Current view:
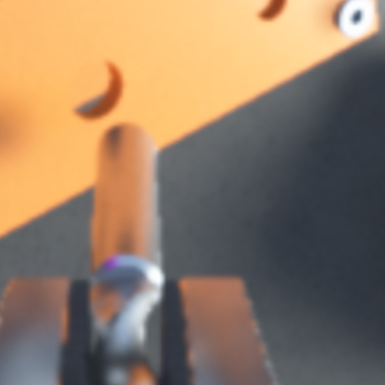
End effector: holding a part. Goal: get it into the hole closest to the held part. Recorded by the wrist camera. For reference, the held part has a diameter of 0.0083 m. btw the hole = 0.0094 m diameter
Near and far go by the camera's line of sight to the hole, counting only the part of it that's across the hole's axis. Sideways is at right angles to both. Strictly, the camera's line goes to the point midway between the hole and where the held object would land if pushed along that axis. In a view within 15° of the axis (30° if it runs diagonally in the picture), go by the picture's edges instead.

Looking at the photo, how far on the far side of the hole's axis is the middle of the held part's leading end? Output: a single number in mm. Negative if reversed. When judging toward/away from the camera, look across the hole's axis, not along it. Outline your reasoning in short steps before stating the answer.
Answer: Leading end at (125, 147), hole at (96, 90)
Gap along the axis ≈ 8.3 mm
Pushed straight in, it lands at (96, 127)
Its miss has a component of 19.7 px further from the camera
Scale that way ≈ 5.37 px/mm
Offset = 19.7 / 5.37 = 3.7 mm
Final answer: 3.7

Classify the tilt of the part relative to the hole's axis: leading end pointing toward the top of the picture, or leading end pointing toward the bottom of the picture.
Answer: Up

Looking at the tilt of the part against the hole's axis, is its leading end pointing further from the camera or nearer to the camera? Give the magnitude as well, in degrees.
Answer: Further, 26°

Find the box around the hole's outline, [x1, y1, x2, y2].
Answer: [68, 60, 123, 120]

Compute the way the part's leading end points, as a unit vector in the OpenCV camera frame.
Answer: [0.00, -0.42, 0.91]

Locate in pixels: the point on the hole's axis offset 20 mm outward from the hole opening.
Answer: (172, 137)
